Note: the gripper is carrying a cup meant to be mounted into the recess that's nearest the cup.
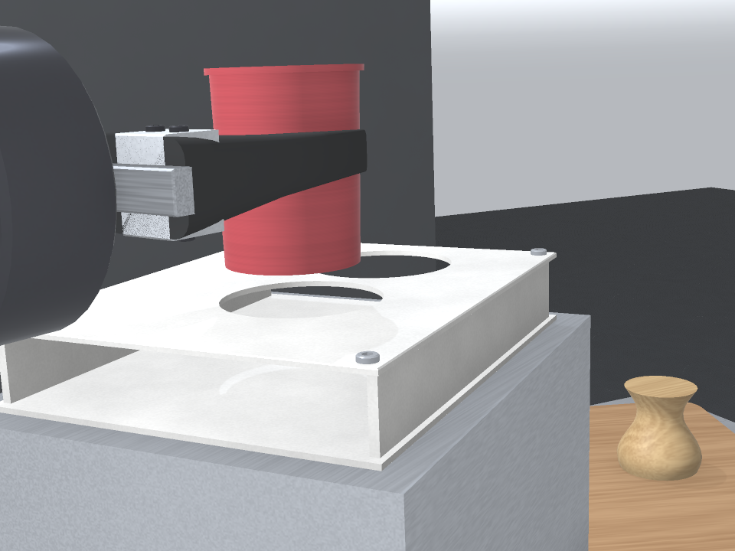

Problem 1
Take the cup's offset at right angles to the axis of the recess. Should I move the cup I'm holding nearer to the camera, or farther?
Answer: I should move it nearer.

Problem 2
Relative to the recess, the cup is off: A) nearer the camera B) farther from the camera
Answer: B

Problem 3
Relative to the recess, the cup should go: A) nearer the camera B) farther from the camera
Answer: A

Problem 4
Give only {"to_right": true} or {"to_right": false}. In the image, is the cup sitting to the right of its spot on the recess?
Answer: {"to_right": false}

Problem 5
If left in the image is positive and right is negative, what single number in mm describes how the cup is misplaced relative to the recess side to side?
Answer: +2.2 mm
